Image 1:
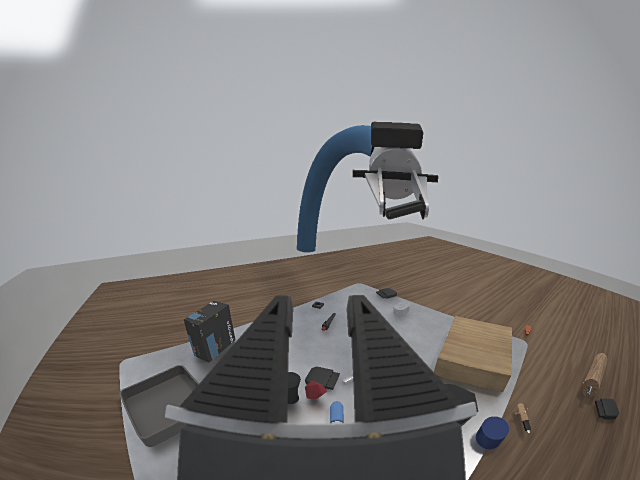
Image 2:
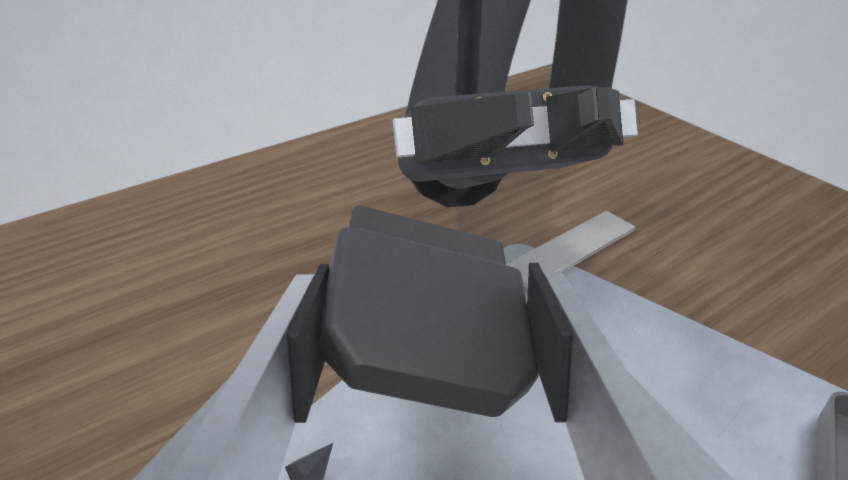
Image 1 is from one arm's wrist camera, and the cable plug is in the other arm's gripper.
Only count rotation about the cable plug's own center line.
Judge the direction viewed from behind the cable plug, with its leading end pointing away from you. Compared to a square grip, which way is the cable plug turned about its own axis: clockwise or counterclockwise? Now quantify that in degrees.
19° clockwise
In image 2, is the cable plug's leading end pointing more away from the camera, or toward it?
away
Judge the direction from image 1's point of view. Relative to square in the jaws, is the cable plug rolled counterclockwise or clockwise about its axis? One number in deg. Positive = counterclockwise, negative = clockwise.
+19
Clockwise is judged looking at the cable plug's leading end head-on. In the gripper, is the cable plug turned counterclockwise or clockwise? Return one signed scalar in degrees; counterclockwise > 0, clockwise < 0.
+19
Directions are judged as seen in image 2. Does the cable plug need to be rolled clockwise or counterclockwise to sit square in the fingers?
counterclockwise
